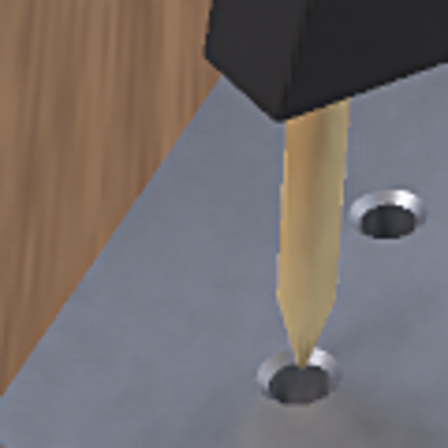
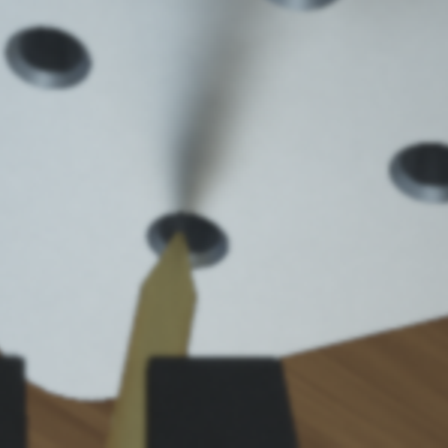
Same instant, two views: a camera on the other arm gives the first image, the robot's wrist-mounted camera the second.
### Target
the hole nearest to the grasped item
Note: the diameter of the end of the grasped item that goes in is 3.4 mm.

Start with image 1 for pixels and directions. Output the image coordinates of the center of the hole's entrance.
(299, 376)

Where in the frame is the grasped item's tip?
(302, 365)

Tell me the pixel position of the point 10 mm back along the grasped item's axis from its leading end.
(310, 226)

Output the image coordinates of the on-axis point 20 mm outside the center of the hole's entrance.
(271, 104)

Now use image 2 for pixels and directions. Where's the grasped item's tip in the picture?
(179, 235)

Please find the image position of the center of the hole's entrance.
(187, 240)

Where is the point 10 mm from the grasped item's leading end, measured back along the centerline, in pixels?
(156, 354)

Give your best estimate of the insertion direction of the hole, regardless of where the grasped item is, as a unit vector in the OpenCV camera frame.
[0.17, -0.58, 0.79]

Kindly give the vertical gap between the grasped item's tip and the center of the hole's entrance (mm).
0

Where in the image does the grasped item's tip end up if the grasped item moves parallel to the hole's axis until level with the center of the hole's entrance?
(180, 233)

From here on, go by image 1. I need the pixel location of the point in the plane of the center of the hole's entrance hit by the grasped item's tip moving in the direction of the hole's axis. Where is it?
(302, 368)

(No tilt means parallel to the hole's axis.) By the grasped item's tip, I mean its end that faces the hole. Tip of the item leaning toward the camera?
Yes

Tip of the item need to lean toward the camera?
No

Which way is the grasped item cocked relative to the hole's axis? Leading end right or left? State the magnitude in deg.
7 degrees left

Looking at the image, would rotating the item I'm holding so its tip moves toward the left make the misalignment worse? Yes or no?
Yes

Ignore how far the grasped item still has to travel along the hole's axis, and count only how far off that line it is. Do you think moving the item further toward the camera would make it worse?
No

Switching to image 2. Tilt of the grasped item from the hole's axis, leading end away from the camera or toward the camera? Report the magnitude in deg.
9 degrees away

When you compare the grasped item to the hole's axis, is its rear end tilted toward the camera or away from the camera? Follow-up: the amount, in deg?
9 degrees toward
